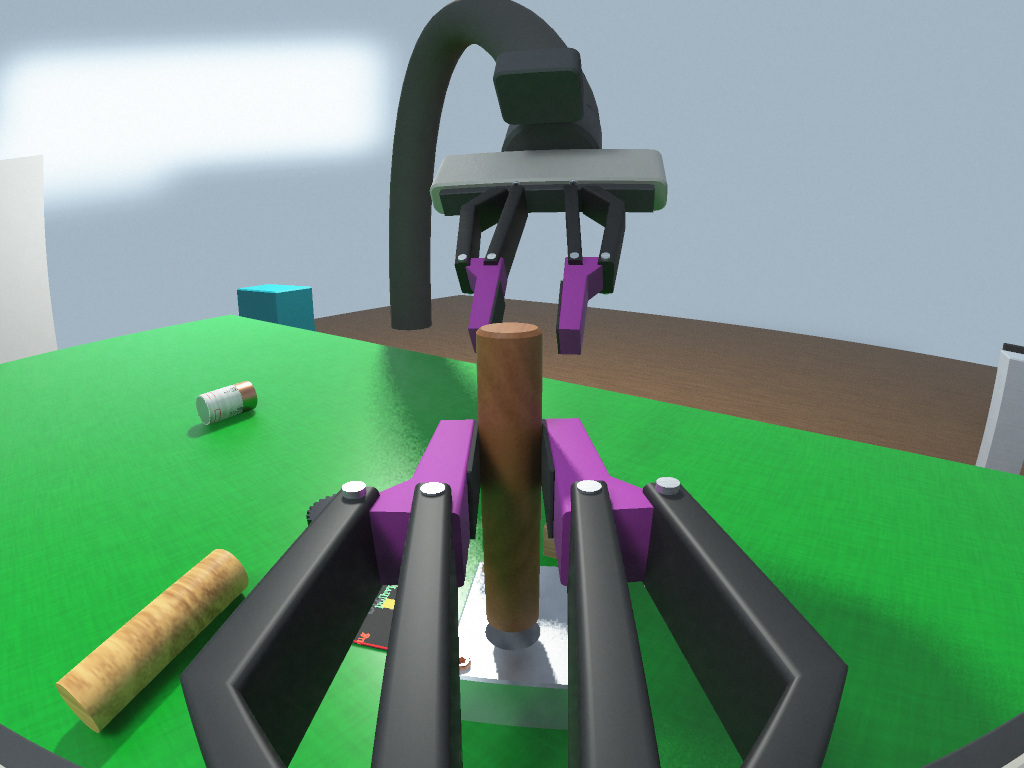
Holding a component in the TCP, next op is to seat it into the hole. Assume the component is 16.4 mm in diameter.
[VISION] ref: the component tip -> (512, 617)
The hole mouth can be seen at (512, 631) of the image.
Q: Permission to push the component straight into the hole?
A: Yes. It's lined up and straight, so slide it straight in.
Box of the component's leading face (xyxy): [490, 603, 535, 632]
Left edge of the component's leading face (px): (490, 617)
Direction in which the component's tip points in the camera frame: [0.01, 0.96, 0.27]
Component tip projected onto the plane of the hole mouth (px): (512, 631)
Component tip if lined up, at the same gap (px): (512, 617)
